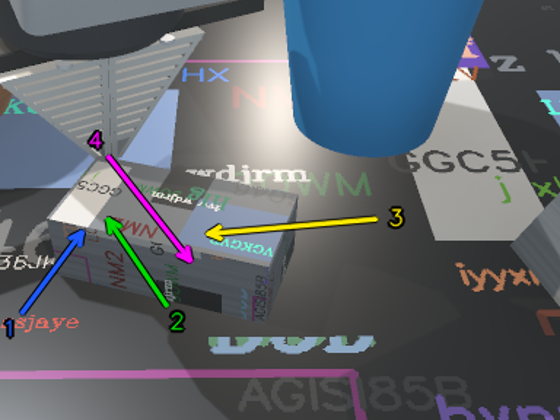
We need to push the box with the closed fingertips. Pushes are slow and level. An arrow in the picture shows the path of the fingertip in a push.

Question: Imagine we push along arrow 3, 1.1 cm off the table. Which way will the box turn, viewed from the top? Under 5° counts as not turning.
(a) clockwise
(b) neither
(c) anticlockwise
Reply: b
